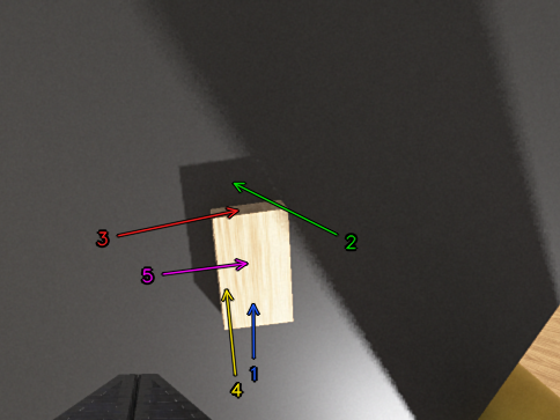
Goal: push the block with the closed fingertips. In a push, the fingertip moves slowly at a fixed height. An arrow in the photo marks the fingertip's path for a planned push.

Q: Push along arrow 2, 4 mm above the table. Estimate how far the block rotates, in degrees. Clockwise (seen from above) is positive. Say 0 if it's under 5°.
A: -40
